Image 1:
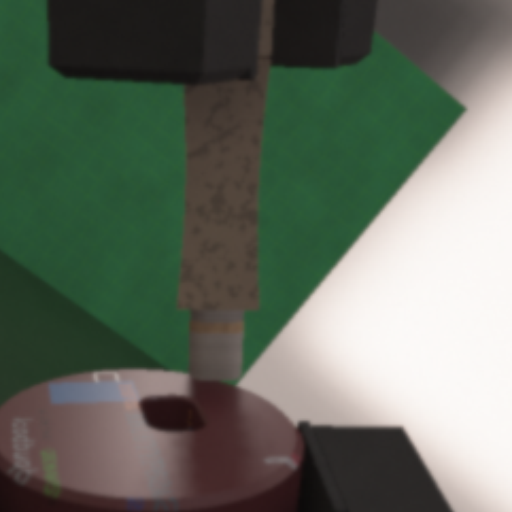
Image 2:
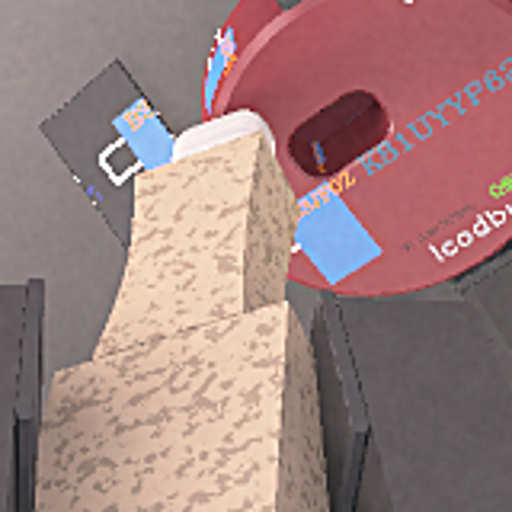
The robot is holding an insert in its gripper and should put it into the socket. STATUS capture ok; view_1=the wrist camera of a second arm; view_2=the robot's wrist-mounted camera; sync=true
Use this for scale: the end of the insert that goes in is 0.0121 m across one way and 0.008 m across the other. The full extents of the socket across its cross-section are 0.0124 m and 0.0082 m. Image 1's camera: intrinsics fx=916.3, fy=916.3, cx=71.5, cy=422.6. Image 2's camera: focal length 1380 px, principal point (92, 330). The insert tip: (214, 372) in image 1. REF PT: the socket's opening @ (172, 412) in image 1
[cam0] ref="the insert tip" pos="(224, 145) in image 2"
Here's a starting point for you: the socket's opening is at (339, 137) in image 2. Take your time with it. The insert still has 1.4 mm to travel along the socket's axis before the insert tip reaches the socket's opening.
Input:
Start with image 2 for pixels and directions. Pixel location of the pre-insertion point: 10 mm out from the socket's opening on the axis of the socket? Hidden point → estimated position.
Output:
(351, 173)
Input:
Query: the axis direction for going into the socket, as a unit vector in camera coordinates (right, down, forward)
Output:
[0.01, -0.54, 0.84]
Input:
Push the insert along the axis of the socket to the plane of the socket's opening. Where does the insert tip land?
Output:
(224, 140)
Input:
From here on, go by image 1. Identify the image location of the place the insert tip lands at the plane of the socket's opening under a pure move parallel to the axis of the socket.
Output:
(213, 381)
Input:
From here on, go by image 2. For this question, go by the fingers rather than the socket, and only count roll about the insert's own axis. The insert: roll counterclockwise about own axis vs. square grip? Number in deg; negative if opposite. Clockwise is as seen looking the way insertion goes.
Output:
+30
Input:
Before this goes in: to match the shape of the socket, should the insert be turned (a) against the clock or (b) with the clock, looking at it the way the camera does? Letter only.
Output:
a
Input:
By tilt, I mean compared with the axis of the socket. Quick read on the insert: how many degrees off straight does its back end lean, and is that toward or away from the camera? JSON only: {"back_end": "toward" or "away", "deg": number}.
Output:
{"back_end": "away", "deg": 3}
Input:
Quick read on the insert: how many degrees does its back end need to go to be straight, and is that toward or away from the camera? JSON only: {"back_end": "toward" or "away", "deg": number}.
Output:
{"back_end": "toward", "deg": 3}
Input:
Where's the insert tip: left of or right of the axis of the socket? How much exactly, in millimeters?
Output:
14 mm left
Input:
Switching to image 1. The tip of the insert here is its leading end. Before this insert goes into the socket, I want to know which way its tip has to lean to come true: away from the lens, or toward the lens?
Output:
Away from the lens
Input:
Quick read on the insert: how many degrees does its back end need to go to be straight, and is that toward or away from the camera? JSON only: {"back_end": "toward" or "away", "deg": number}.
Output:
{"back_end": "toward", "deg": 10}
